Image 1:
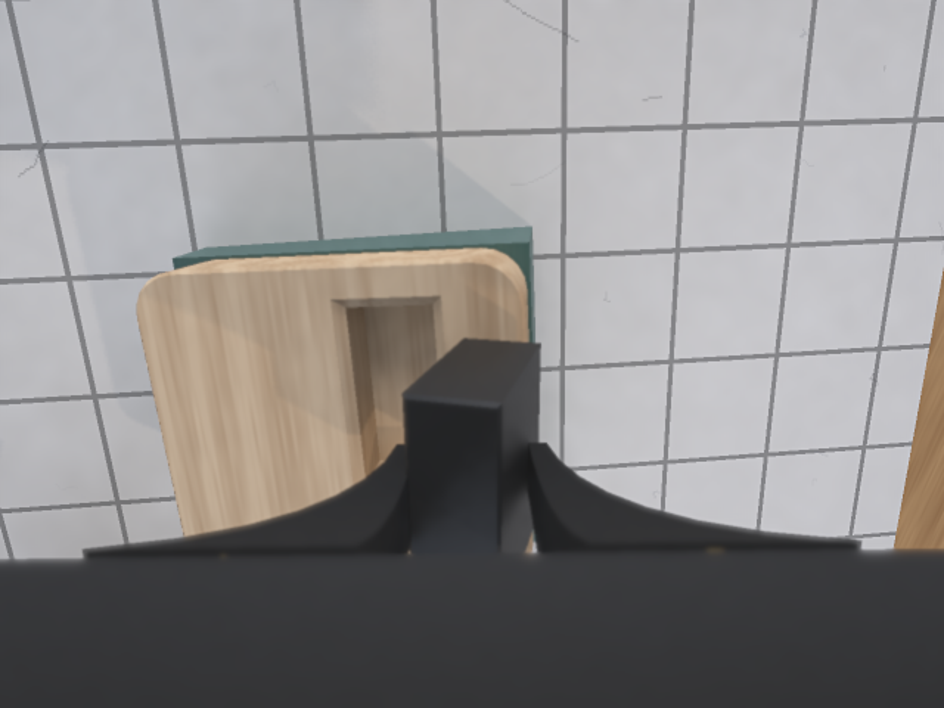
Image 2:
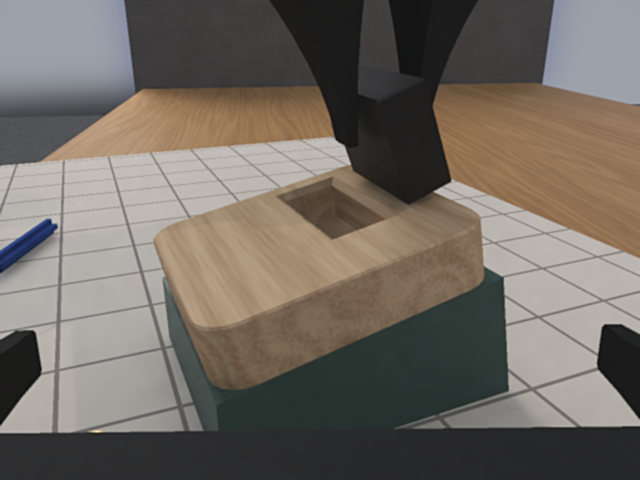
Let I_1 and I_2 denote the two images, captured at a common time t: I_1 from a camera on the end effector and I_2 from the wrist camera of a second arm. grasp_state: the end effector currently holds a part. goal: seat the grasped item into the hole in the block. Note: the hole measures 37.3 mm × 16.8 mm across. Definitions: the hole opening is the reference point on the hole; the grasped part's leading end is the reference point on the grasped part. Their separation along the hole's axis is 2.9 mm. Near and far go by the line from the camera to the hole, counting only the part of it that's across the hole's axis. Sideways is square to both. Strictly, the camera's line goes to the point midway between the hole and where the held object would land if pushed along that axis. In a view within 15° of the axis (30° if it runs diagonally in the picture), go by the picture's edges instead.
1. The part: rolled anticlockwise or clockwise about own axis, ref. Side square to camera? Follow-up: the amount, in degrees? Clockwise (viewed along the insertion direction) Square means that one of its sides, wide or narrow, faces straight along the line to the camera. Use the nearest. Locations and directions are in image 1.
anticlockwise, 27°
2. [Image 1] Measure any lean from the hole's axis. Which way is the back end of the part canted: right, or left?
It's canted left.
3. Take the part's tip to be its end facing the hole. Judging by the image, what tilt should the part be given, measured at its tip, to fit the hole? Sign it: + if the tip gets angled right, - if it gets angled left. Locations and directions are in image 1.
-9°
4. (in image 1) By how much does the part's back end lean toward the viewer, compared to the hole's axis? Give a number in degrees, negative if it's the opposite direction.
-4
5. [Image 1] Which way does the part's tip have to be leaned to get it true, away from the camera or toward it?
Away
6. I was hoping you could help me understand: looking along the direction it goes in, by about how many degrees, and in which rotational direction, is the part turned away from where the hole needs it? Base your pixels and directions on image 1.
3° clockwise
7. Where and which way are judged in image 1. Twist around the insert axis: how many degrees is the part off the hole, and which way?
3°, clockwise
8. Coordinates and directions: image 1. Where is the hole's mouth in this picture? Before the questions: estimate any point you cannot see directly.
(395, 403)
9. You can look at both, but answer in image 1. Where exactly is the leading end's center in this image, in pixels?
(502, 429)
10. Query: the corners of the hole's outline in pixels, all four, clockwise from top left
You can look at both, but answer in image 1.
(342, 309), (431, 306), (445, 490), (363, 489)
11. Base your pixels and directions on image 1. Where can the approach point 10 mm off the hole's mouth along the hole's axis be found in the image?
(382, 423)
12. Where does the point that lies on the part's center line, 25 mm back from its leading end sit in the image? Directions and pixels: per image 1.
(462, 497)
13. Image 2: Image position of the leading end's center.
(398, 177)
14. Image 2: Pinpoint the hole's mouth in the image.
(331, 204)
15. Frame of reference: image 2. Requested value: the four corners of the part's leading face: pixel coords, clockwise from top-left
(356, 172), (390, 154), (449, 183), (409, 204)
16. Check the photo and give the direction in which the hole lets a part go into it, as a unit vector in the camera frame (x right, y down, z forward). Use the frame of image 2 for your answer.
[0.18, 0.88, 0.44]
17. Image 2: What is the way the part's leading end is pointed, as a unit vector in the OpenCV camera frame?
[0.33, 0.81, 0.49]
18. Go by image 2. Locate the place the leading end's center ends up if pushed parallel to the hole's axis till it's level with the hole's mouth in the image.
(400, 186)
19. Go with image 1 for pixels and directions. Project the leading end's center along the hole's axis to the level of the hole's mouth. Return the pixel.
(503, 422)
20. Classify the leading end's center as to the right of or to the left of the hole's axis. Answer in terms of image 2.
right
